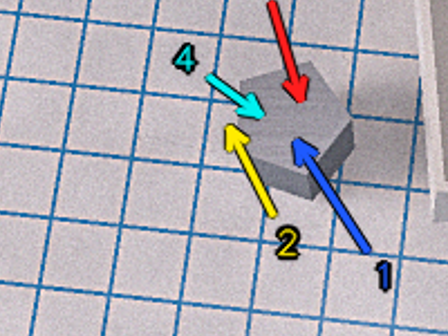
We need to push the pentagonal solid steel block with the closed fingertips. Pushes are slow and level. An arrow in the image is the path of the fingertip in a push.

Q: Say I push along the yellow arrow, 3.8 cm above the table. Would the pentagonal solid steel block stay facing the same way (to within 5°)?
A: No
